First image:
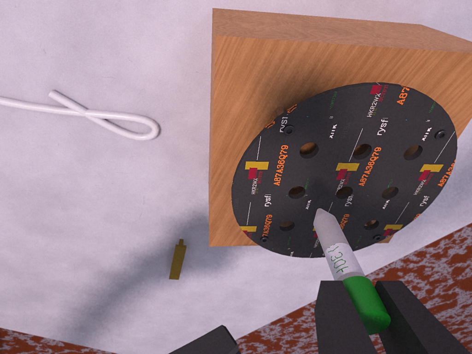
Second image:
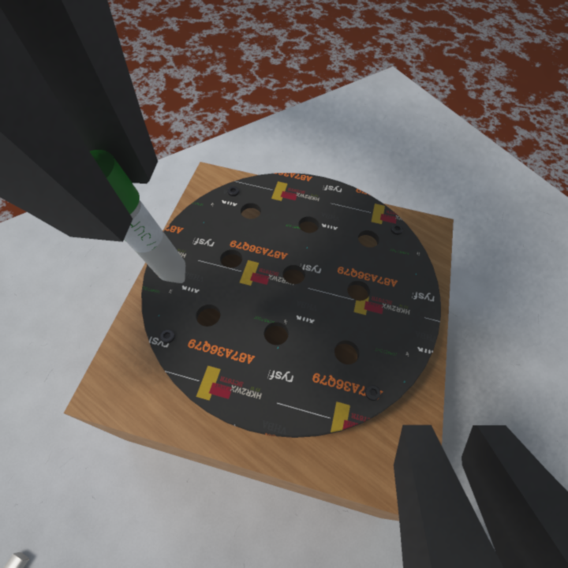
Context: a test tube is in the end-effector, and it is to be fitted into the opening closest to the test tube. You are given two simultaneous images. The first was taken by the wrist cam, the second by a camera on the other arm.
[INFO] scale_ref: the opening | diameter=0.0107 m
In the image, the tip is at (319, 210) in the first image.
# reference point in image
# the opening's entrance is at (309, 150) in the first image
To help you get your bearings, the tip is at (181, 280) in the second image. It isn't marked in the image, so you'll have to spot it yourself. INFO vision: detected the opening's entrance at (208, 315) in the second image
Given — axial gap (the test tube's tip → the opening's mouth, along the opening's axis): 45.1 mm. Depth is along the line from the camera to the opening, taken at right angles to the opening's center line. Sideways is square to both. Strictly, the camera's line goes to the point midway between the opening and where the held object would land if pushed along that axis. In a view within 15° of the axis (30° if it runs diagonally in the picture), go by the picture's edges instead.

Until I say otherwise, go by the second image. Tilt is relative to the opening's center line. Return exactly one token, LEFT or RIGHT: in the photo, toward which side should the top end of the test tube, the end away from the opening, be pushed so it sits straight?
RIGHT
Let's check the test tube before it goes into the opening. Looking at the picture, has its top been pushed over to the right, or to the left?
Left
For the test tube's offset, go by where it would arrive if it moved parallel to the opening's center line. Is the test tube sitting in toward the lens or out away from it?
in
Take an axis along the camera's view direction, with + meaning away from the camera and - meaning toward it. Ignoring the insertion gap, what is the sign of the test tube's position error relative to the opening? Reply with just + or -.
-
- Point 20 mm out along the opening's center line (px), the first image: (320, 173)
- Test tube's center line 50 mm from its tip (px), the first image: (369, 322)
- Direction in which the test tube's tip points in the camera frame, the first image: [0.00, -0.49, 0.87]
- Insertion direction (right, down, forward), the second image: [-0.04, 0.50, 0.87]
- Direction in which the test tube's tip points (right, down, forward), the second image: [0.14, 0.45, 0.88]
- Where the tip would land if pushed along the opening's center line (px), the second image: (201, 333)
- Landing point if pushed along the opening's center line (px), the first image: (293, 151)
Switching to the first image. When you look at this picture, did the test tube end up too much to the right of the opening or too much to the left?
left
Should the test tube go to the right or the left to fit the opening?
It should go to the right.
